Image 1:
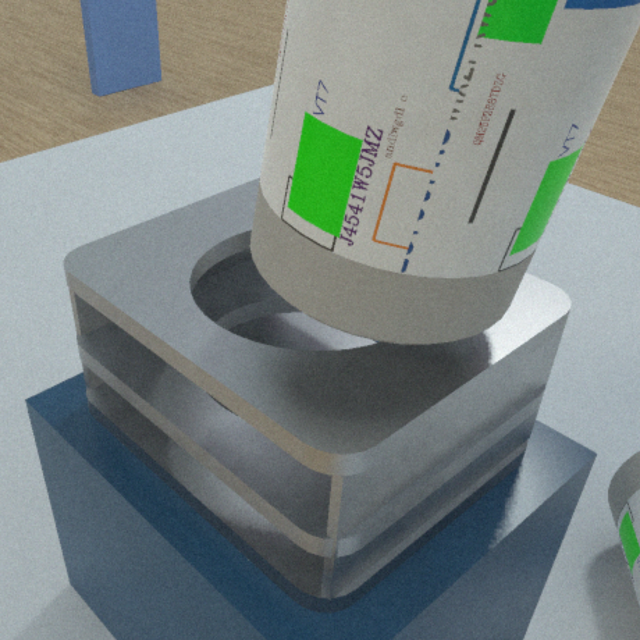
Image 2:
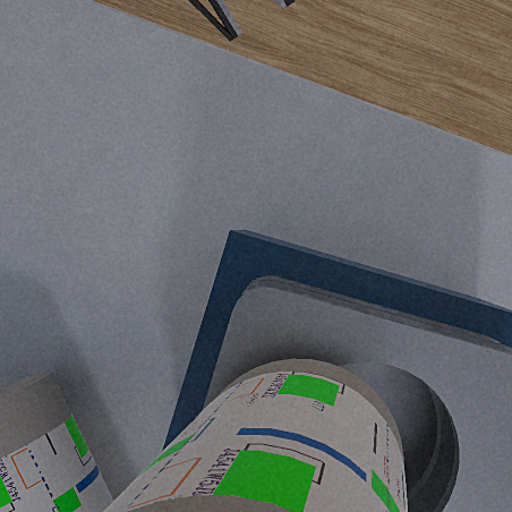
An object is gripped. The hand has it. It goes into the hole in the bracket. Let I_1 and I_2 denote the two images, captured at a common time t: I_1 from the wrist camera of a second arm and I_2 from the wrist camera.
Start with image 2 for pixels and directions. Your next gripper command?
Swing the object's tail end 9° right, pivoting on its leading end. Shift the object 20.0 mm right and 10.5 mm to the far side. Then slide it straight in.

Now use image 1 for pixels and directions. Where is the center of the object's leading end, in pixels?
(378, 264)

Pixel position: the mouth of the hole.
(310, 278)

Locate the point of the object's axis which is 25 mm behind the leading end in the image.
(405, 172)

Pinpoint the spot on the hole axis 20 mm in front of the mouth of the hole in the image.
(314, 212)

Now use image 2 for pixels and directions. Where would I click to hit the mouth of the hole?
(363, 461)

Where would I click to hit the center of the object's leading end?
(299, 460)

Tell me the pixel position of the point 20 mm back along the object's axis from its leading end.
(290, 486)

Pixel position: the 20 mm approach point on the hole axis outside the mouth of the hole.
(370, 484)

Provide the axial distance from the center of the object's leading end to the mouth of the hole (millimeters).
14.1

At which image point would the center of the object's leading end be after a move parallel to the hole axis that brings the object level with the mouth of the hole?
(298, 445)

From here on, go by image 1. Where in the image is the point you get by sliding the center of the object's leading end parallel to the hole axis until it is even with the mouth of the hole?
(372, 312)

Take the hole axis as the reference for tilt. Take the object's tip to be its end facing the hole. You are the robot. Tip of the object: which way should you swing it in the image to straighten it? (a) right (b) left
a
